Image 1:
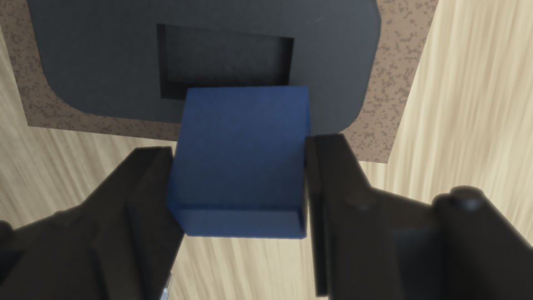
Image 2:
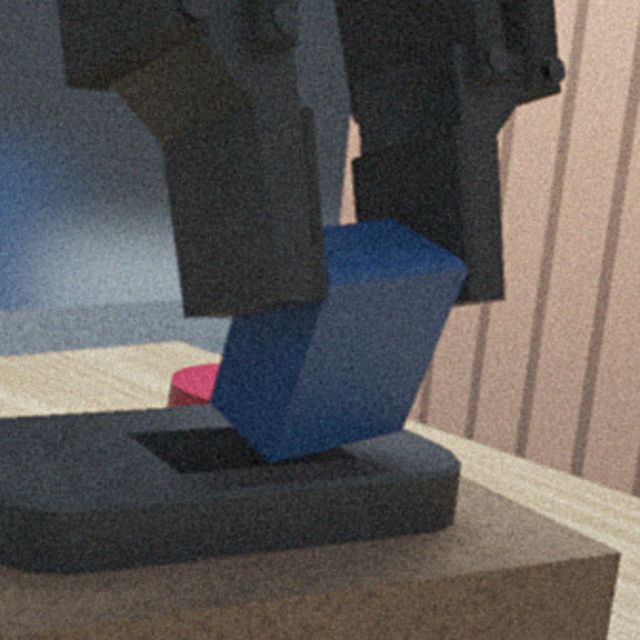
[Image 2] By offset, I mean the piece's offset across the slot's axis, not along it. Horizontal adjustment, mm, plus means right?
-10.0 mm

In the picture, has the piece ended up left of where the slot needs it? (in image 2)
No

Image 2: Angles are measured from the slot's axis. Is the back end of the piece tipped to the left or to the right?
right

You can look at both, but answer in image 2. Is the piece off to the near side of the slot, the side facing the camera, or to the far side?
near

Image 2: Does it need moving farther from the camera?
Yes.

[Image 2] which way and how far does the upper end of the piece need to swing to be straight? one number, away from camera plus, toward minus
+16°

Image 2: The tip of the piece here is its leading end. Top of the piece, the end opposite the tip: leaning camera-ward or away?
Camera-ward

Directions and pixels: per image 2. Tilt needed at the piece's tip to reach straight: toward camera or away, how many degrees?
Toward, 16°

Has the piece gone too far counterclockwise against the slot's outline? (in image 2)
Yes
